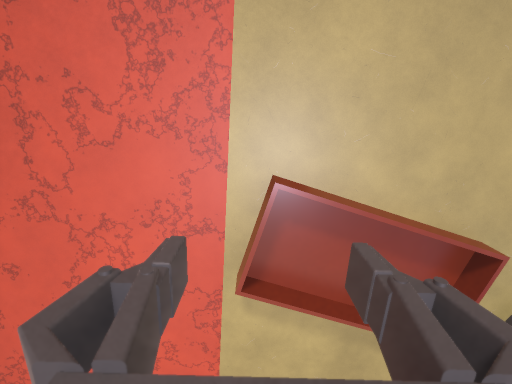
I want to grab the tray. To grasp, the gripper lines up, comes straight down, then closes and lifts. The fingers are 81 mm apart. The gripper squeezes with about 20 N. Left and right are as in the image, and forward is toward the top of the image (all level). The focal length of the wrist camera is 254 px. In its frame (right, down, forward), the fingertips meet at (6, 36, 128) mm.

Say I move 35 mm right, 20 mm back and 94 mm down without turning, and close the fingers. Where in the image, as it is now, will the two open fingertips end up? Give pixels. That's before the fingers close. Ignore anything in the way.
(256, 223) and (347, 226)

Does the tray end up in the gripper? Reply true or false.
false

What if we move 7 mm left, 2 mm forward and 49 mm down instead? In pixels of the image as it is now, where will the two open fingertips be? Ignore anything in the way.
(195, 218) and (313, 223)

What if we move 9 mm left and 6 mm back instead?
(170, 270) and (329, 276)

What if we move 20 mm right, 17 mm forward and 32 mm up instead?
(216, 264) and (436, 271)

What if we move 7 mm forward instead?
(186, 246) and (349, 252)

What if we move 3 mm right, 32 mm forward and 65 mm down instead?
(210, 171) and (323, 176)

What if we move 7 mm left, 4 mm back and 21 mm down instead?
(185, 246) and (323, 251)

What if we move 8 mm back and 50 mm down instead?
(206, 231) and (321, 236)

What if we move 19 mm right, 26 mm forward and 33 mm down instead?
(230, 192) and (364, 197)
